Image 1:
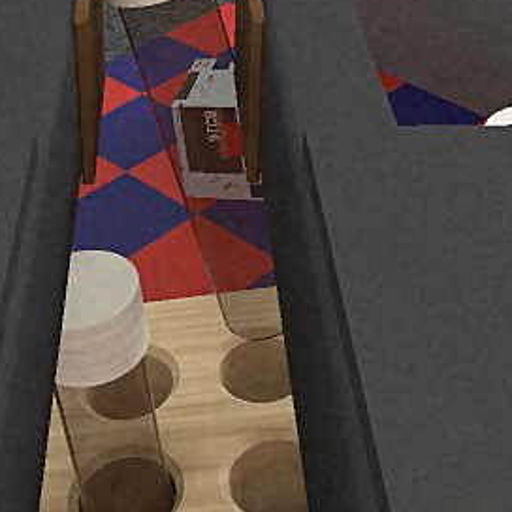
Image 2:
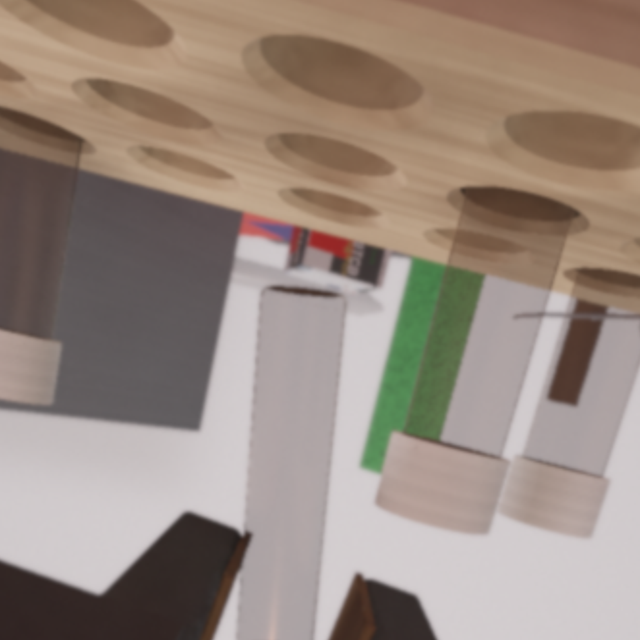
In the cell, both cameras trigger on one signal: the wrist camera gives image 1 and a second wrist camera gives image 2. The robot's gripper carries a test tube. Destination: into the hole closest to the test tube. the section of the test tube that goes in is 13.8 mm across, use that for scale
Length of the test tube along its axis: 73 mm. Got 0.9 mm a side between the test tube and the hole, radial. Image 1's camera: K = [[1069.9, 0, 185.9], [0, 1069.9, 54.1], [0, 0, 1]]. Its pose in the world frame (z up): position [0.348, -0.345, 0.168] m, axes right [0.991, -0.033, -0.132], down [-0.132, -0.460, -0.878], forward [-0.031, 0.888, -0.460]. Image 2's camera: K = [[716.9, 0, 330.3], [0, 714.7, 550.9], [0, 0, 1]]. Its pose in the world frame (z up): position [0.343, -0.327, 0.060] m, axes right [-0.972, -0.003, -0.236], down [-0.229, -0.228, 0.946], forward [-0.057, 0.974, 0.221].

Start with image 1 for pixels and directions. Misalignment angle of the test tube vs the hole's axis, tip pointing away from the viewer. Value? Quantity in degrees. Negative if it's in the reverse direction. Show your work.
If it were straight, the test tube would be seen about 49° from end-on
It's seen about 50° from end-on
Its rear end leans 50 - 49 = 1° away from the viewer, so its tip points toward the viewer
Answer: -1

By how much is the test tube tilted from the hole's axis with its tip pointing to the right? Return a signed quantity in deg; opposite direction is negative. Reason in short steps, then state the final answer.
Tip at (265, 313)
50 mm back along its center line: (183, 55)
If it were straight, that would be at (231, 48)
The difference has a component of 48.5 px to the left
At about 6.89 px/mm, that's 48.5 / 6.89 = 7.0 mm
Its rear end leans asin(7.0 / 50) = 8° that way, so its tip points to the right
Answer: 8

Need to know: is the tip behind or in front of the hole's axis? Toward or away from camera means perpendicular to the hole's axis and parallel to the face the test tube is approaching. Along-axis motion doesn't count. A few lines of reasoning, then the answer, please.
Image 1: tip at (265, 313), hole at (262, 363)
Image 2: tip at (304, 291), hole at (334, 209)
Let g be the gap along the axis, d the offset away from image 1's camera, and s the offset to the right in image 1
s ≈ 1.6 mm
In image 1 it looks 7.9 mm out along the axis: 0.72 g + 0.69 d = 7.9
In image 2 it looks 12.6 mm out along the axis: 0.98 g + 0.21 d + 0.01 s = 12.6
Solving: g = 13.4 mm, d = -2.5 mm
Answer: In front
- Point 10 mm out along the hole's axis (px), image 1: (256, 319)
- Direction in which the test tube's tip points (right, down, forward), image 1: [0.27, 0.86, 0.44]
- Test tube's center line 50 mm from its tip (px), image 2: (278, 593)
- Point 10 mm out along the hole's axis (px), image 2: (319, 274)
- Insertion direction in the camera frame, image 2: [0.24, -0.95, -0.22]
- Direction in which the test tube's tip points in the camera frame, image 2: [0.10, -0.97, -0.24]
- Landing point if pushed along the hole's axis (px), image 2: (324, 202)
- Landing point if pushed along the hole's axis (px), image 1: (273, 373)
